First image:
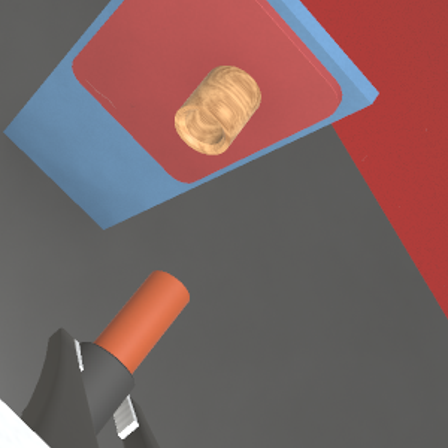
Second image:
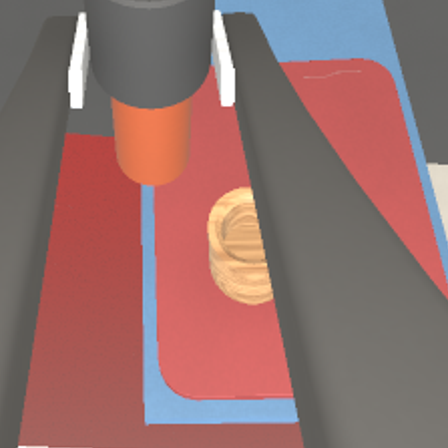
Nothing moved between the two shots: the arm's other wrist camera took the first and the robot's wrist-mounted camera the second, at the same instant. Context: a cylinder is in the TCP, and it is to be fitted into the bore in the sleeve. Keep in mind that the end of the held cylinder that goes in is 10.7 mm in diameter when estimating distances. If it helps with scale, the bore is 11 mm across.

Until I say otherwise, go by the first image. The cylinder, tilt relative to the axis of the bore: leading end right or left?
right
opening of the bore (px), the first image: (201, 130)
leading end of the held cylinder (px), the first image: (169, 287)
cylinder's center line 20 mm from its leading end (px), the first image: (118, 350)
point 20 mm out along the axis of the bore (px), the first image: (160, 183)
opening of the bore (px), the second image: (251, 228)
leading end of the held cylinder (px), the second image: (152, 150)
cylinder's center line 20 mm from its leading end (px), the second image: (151, 75)
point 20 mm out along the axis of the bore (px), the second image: (253, 178)
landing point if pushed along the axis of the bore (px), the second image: (168, 262)
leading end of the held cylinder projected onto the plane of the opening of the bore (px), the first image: (256, 166)
